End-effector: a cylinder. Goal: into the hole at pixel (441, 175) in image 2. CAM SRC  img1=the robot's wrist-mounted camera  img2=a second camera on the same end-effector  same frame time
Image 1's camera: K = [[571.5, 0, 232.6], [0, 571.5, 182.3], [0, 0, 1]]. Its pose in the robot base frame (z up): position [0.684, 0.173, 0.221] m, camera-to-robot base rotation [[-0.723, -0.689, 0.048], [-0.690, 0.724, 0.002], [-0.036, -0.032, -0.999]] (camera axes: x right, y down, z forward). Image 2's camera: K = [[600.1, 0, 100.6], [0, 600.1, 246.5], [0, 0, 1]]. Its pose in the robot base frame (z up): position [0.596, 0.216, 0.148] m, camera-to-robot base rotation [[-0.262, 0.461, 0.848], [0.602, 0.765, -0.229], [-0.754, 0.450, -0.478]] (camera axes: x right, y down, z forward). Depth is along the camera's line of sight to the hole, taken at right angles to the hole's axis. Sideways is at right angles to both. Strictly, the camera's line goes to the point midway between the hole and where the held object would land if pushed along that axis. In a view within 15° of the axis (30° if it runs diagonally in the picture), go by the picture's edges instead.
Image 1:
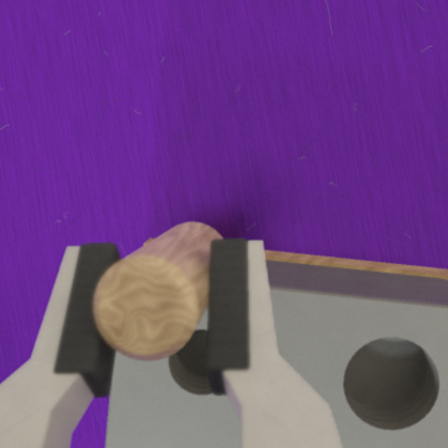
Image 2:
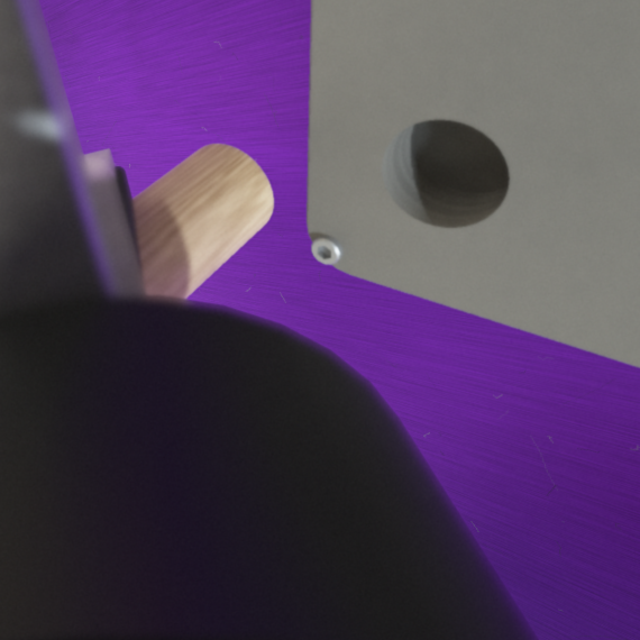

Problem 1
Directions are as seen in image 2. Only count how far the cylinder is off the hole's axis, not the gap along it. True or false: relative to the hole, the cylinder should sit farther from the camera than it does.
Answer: False

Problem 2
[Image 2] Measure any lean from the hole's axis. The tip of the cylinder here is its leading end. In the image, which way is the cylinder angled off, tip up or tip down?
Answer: Tip up

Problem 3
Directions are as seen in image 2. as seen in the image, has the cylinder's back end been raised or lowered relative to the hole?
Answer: it's been lowered.

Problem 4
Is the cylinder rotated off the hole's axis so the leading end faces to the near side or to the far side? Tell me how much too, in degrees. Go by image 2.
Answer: Near side, 2°

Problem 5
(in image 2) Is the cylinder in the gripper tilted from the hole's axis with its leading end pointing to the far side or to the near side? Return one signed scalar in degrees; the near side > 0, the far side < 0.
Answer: +2

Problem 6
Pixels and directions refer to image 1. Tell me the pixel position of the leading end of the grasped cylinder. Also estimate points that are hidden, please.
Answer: (194, 257)

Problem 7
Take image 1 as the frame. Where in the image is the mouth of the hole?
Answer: (201, 362)

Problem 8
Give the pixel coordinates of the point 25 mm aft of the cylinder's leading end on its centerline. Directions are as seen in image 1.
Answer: (175, 276)

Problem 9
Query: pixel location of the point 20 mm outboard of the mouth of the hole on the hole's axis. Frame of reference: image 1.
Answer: (194, 390)

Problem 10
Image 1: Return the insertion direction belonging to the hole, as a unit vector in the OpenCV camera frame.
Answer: [0.04, -0.05, 1.00]

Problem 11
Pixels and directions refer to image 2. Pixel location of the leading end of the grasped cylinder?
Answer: (234, 184)

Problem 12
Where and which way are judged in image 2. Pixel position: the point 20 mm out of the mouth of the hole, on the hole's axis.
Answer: (389, 230)

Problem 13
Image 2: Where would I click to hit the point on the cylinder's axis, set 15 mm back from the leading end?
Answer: (188, 223)

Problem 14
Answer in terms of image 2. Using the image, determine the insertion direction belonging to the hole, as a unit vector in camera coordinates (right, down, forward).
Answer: [0.70, -0.48, 0.54]

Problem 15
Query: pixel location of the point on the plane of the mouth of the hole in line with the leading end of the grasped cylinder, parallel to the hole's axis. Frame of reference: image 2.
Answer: (267, 160)

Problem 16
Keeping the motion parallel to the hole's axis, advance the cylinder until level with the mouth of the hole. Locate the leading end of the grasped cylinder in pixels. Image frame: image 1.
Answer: (198, 249)

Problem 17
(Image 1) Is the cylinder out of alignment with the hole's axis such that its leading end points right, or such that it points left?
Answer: Right

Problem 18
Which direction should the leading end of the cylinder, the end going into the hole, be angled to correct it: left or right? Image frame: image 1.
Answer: left
